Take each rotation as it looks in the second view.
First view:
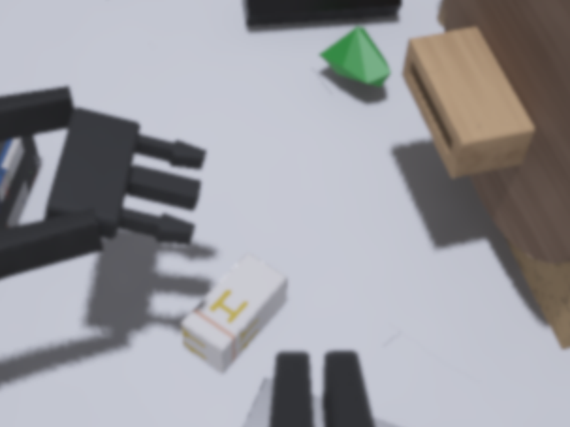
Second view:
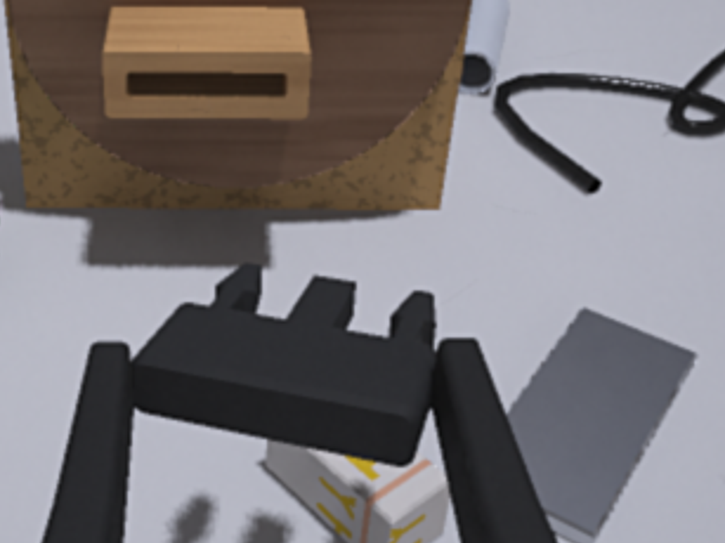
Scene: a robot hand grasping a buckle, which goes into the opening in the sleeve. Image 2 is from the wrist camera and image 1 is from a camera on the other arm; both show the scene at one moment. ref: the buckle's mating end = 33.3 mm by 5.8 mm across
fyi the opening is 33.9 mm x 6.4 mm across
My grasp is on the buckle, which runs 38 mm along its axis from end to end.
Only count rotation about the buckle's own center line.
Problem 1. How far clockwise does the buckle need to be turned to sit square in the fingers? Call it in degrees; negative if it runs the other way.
-2.6
